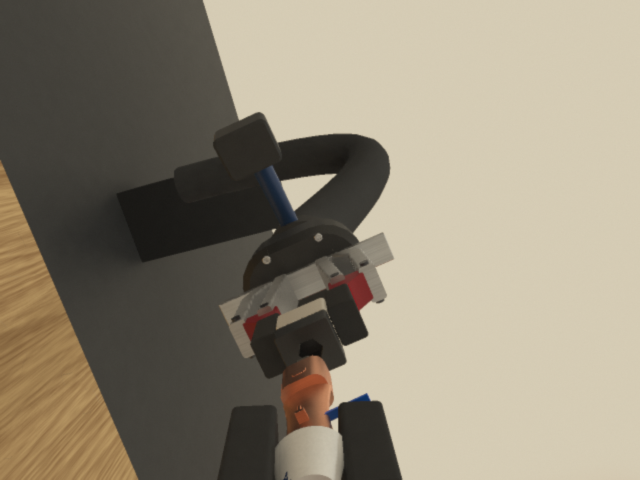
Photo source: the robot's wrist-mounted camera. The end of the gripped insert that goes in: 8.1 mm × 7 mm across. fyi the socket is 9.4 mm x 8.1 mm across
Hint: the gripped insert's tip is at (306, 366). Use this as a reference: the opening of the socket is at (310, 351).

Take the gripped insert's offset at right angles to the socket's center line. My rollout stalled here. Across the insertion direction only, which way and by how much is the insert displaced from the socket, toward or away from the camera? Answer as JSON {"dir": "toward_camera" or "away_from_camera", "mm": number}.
{"dir": "away_from_camera", "mm": 0.7}
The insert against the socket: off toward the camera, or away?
away
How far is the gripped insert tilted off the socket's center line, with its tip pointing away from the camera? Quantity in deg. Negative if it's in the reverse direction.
0
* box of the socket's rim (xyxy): [299, 339, 322, 362]
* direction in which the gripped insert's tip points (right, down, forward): [-0.04, -0.15, 0.99]
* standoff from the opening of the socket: 11.0 mm
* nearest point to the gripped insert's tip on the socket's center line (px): (311, 364)
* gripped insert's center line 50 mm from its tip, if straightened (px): (309, 458)
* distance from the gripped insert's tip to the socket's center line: 1.8 mm
